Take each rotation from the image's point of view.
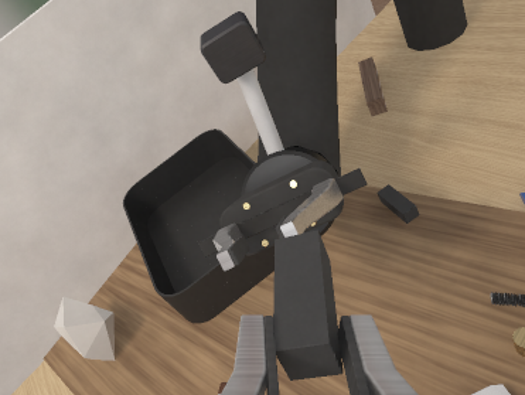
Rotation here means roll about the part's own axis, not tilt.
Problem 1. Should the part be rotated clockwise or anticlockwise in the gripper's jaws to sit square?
Clockwise
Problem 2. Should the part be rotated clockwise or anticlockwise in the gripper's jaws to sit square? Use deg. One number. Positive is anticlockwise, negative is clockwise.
-21
